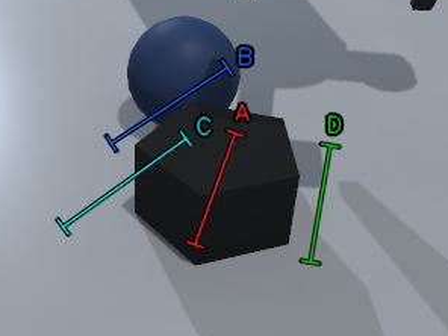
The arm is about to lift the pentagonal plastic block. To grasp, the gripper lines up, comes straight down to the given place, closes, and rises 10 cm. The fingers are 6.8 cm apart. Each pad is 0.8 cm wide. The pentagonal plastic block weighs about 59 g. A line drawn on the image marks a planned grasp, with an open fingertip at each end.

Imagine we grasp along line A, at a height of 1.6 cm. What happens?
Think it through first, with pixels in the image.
Open fingertips: (194, 244) and (235, 133)
Way in: clear.
The fingers overlap it by 1.4 cm from their tips.
Width at the pads: 5.4 cm
Once gripped, the pads press on it head-on.
Weight: about 59 g
Center of mass: (218, 179), 0.4 cm horizontally from the middle of where it's gripped
The pads can hold that.
Answer: It's held firmly, and lifts cleanly.
